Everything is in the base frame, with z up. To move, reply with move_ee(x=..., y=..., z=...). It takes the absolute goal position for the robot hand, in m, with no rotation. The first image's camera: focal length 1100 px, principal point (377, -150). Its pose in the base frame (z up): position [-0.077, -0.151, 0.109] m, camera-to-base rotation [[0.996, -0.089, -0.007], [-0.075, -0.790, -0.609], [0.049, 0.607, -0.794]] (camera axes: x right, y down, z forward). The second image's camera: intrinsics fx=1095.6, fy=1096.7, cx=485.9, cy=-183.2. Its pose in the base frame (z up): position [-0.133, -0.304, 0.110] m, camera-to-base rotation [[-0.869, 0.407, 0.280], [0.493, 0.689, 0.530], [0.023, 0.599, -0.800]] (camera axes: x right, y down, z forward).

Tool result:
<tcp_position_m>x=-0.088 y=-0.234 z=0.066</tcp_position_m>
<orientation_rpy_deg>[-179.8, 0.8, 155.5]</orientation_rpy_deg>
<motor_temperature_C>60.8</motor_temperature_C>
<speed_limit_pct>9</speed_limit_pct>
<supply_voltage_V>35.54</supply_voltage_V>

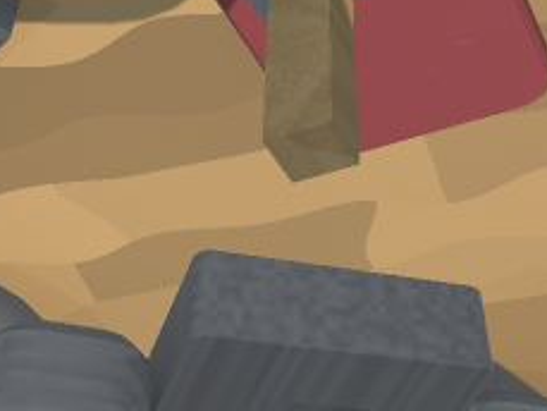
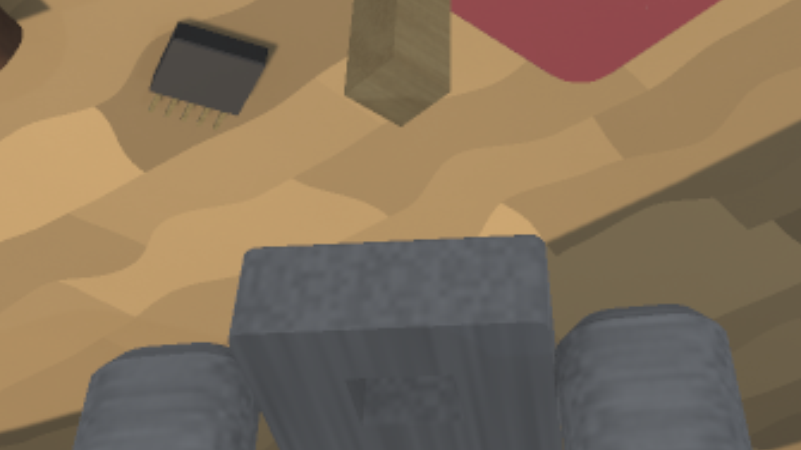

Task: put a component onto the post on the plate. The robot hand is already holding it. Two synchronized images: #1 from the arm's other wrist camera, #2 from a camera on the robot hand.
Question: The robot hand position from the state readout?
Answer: x=-0.088 y=-0.234 z=0.066

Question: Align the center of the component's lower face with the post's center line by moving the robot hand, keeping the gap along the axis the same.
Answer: move_ee(x=-0.087, y=-0.237, z=0.066)
